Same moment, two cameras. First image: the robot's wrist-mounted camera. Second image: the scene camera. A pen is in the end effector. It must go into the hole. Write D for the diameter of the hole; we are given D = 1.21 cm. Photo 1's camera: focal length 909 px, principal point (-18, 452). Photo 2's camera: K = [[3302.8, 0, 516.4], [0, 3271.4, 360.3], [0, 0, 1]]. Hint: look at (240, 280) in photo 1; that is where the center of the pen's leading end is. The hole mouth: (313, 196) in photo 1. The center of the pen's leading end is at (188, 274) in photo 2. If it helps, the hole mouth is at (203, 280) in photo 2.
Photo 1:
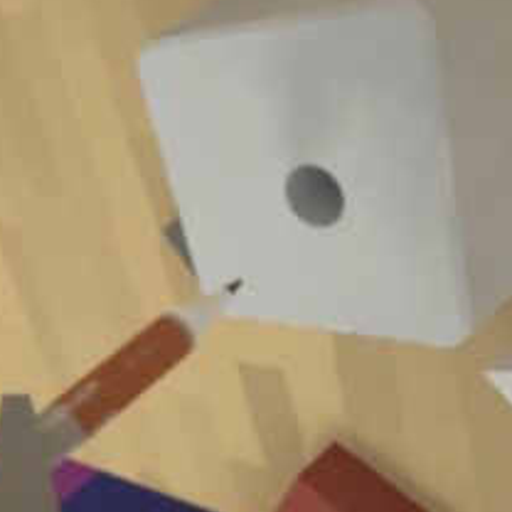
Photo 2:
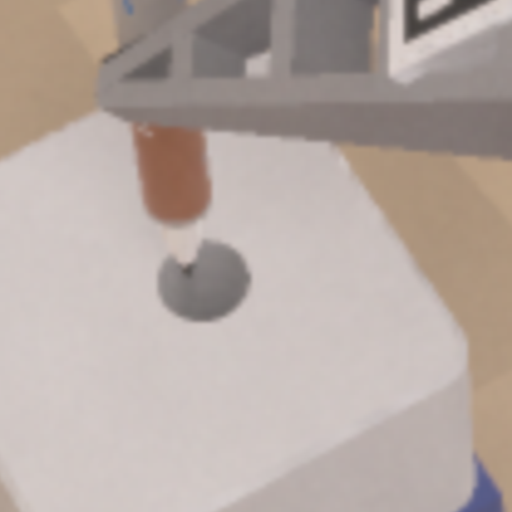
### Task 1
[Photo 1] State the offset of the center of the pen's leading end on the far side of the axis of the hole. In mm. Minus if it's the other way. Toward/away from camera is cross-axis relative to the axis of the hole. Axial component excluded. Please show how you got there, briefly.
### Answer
Photo 1: leading end at (240, 280), hole at (313, 196)
Photo 2: leading end at (188, 274), hole at (203, 280)
Let g be the gap along the axis, d the offset away from photo 1's camera, and s the offset downward in photo 1
s ≈ 3.8 mm
In photo 1 it looks 17.6 mm out along the axis: 0.7 g + 0.71 d - 0.01 s = 17.6
In photo 2 it looks 1.1 mm out along the axis: 0.47 g - 0.69 d - 0.55 s = 1.1
Solving: g = 17.7 mm, d = 7.4 mm
So: 7.4
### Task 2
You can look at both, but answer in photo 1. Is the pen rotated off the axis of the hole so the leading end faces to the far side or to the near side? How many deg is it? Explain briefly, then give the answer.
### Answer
Leading end at (240, 280)
30 mm back along its center line: (130, 371)
If it were straight, that would be at (125, 372)
The difference has a component of 4.2 px to the near side
At about 3.17 px/mm, that's 4.2 / 3.17 = 1.3 mm
Its rear end leans asin(1.3 / 30) = 2° that way, so its leading end points to the far side
So: far side, 2°
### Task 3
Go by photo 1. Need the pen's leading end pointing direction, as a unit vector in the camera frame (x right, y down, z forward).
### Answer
[0.72, -0.57, 0.40]
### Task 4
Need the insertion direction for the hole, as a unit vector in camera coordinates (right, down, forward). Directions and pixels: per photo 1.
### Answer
[0.74, -0.57, 0.36]
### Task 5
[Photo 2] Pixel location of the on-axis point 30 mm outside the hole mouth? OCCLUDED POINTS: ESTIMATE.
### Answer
(179, 166)
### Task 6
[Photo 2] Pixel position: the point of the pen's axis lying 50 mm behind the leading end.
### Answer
(156, 50)
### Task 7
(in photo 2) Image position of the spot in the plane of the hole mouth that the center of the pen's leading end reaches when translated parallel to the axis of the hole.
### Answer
(202, 338)
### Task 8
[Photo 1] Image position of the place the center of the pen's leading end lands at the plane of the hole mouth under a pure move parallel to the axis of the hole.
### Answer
(301, 232)
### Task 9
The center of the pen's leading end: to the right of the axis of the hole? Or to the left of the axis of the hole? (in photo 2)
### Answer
left
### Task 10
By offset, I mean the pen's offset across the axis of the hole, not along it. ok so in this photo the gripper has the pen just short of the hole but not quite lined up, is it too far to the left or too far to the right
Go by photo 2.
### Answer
too far to the left
